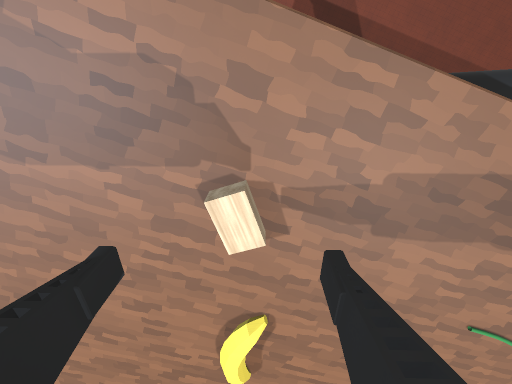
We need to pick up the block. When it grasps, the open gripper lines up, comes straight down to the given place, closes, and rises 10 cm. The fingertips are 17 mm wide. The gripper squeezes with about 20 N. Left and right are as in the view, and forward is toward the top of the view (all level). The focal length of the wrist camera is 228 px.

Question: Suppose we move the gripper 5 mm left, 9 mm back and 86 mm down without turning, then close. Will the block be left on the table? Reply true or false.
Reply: false

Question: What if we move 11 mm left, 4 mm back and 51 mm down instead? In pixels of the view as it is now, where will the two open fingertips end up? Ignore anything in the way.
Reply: (146, 215) and (289, 217)

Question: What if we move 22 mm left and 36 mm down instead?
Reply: (118, 222) and (274, 224)

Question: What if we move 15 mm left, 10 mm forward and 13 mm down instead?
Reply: (102, 229) and (290, 232)

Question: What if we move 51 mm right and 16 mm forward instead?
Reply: (216, 238) and (434, 241)
